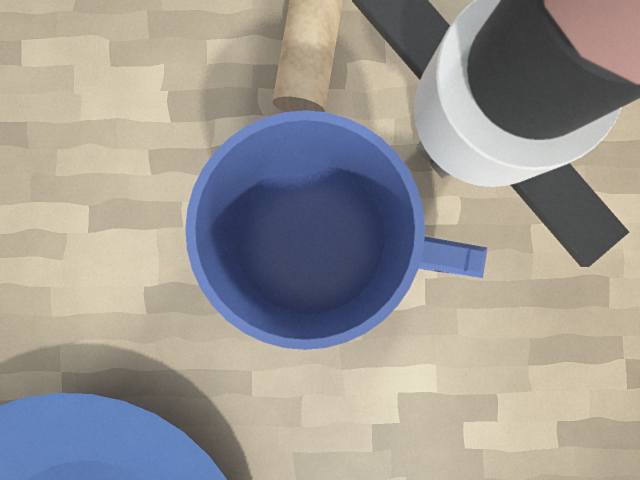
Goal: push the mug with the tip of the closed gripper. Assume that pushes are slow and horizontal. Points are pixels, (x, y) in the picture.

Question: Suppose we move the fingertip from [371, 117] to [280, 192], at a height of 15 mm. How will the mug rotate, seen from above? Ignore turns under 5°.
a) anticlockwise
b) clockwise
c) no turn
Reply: a
